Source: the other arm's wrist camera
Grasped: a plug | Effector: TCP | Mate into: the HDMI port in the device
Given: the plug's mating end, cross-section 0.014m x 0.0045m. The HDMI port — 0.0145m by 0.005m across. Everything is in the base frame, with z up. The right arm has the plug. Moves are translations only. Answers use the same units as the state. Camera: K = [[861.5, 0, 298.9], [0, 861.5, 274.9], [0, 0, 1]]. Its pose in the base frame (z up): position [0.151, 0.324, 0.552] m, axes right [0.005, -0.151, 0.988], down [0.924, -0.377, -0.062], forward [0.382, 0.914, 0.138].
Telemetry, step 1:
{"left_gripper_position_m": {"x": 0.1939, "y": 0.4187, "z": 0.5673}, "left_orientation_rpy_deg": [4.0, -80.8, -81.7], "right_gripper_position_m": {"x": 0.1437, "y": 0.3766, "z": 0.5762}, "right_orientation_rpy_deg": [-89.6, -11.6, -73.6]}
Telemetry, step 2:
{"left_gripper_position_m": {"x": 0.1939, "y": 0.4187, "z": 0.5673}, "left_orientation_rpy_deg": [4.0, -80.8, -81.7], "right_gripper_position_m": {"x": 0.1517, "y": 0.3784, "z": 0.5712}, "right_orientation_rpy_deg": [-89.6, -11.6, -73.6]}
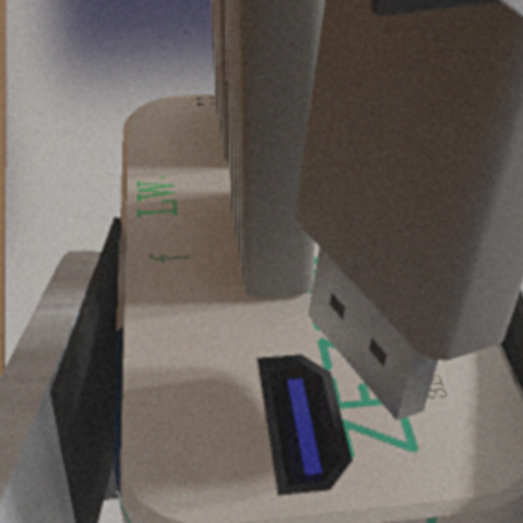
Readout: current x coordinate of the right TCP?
0.1517
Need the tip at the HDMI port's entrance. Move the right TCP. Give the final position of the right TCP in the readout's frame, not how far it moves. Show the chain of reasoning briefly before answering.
Now at {"x": 0.1517, "y": 0.3784, "z": 0.5712}
Move by {"x": 0.0061, "y": 0.0016, "z": -0.0056}
x: 0.1517 + 0.0061 = 0.1578
y: 0.3784 + 0.0016 = 0.3800
z: 0.5712 - 0.0056 = 0.5656
So: {"x": 0.1578, "y": 0.3800, "z": 0.5656}
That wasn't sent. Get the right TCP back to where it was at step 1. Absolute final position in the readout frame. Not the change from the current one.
{"x": 0.1437, "y": 0.3766, "z": 0.5762}
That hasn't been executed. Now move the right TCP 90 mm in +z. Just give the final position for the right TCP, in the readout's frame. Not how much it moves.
{"x": 0.1517, "y": 0.3784, "z": 0.6612}
